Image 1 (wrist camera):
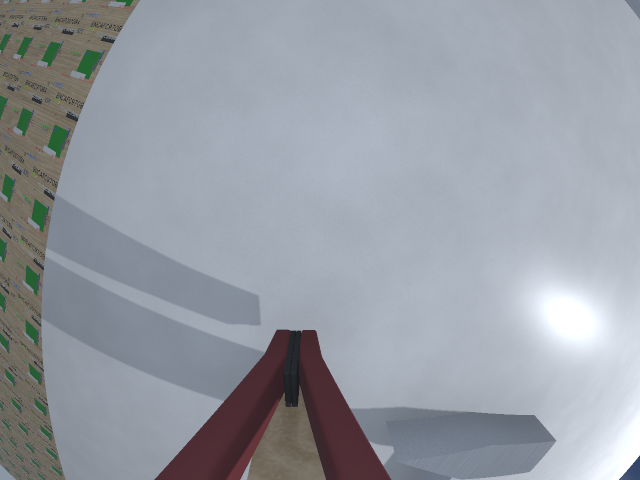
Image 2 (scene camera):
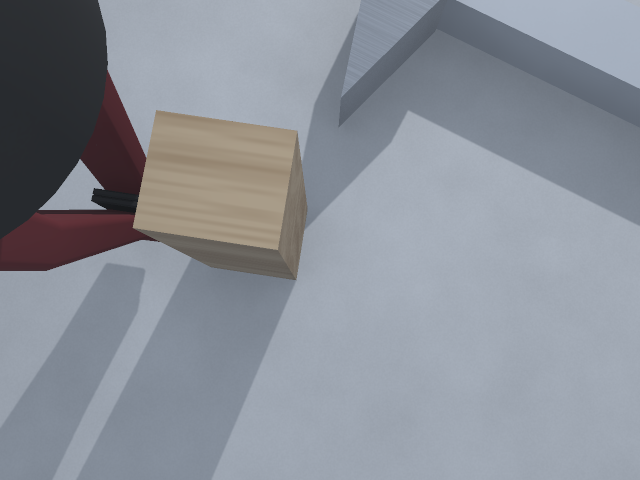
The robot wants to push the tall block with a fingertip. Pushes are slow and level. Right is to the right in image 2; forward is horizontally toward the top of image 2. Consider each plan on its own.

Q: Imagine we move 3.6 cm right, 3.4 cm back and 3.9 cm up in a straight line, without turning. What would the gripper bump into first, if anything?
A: The tall block

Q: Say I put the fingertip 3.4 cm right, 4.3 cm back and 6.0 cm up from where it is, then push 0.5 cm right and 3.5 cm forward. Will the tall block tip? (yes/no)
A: yes

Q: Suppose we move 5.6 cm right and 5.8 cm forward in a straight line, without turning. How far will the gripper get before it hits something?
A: About 2.5 cm
